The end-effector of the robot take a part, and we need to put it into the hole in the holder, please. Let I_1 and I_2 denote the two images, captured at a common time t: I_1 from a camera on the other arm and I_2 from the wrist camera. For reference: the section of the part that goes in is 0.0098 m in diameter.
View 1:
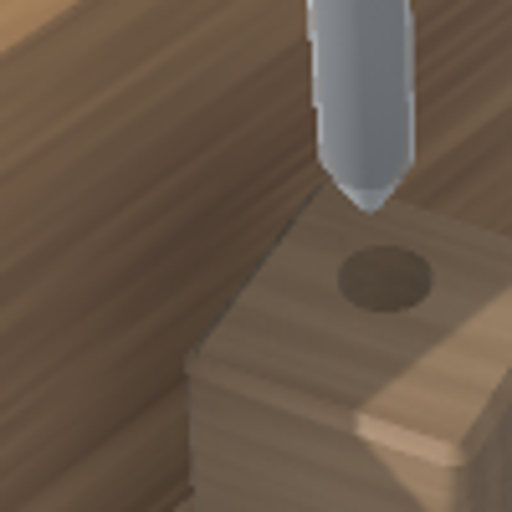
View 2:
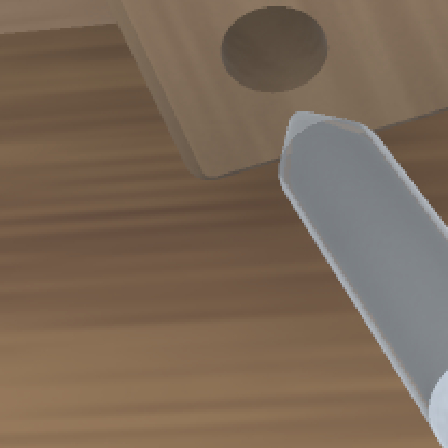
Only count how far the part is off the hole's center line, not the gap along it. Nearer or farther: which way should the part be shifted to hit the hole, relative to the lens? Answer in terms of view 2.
Nearer
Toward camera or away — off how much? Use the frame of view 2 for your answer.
1 mm away from the camera.
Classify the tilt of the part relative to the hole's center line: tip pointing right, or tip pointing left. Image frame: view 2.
left
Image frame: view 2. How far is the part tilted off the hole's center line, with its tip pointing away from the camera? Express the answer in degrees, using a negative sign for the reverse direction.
5.3
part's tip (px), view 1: (370, 202)
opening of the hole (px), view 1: (385, 278)
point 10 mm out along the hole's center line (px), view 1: (385, 209)
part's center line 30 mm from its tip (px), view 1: (360, 18)
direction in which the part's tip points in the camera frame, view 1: [0.00, 0.51, 0.86]
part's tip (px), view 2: (301, 122)
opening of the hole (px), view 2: (274, 50)
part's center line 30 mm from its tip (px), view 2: (421, 295)
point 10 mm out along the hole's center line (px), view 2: (288, 107)
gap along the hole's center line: 11 mm
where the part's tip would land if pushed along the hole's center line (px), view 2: (284, 59)
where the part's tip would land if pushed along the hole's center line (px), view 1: (370, 278)
